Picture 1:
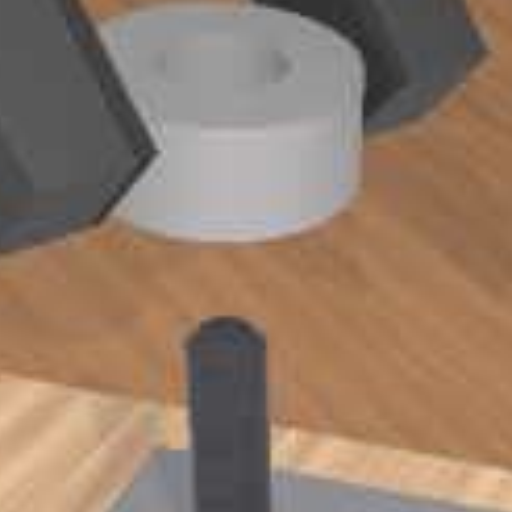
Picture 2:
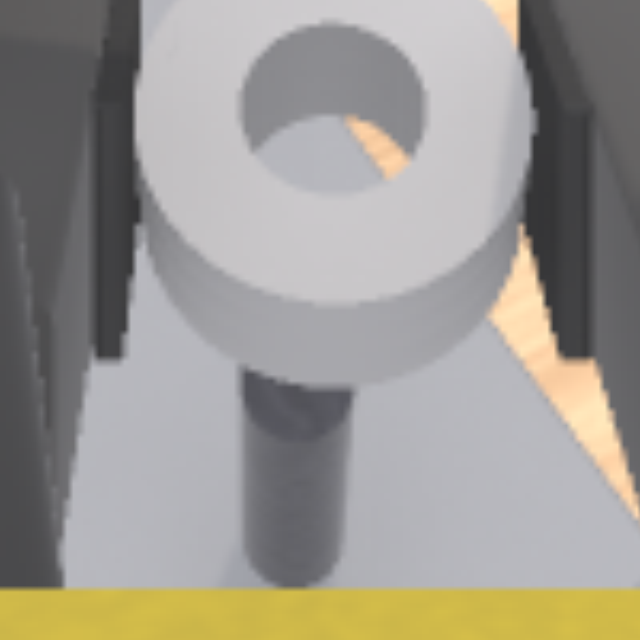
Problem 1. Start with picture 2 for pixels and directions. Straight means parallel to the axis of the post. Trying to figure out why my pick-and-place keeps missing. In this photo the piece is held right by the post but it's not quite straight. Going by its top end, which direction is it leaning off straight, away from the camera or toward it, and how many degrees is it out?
Away from the camera, 3°

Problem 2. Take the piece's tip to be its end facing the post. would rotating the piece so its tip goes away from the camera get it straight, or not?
yes

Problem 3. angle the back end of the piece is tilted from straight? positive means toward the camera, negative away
-3°

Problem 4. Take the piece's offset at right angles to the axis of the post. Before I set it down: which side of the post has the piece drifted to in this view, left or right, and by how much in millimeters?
Right, 1.6 millimeters

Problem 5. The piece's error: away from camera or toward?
Away from the camera.
